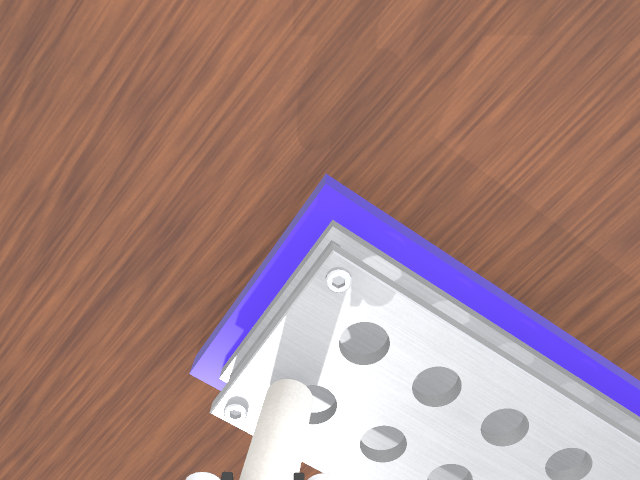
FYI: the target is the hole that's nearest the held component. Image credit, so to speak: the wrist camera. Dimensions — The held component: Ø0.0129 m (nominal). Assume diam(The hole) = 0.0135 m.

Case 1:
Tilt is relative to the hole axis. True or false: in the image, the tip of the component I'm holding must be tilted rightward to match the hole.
False
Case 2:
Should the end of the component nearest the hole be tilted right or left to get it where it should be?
left
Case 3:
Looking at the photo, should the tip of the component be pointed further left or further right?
It should be pointed further left.
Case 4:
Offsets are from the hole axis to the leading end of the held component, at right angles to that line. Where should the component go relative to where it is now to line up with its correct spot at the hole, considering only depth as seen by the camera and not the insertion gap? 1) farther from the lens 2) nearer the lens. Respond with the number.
1
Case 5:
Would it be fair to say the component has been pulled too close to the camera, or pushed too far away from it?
pulled
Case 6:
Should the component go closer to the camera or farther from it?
Farther
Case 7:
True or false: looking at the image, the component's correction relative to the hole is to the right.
True
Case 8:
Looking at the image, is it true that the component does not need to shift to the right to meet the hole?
No
